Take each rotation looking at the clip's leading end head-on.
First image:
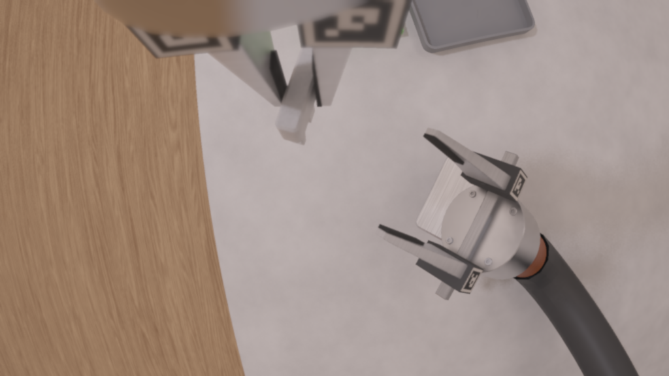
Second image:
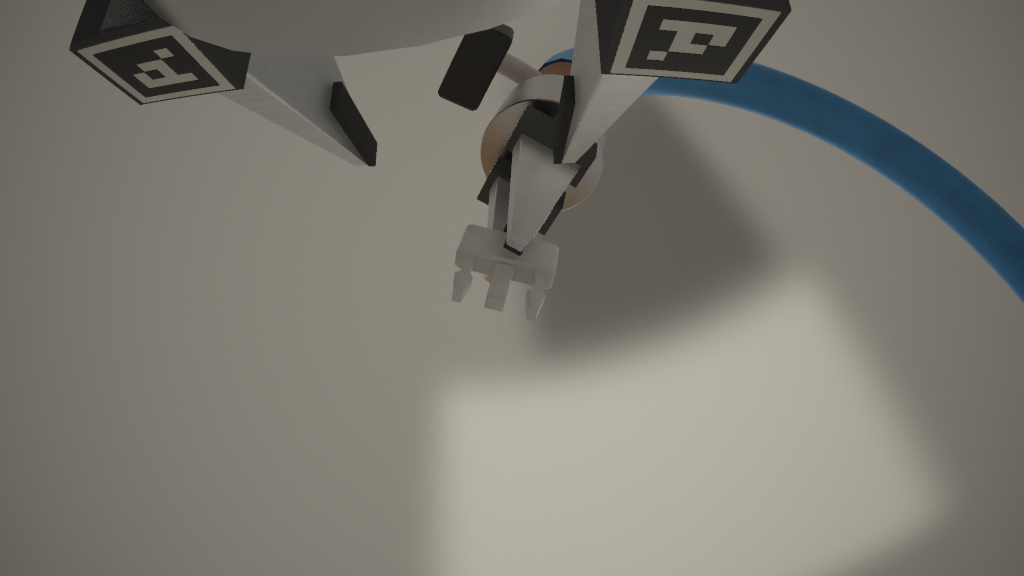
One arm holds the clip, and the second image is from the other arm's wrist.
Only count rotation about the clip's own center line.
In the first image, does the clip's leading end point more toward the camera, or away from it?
Away

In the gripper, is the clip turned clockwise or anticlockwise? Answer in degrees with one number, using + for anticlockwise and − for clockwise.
16

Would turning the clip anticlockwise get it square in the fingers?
No
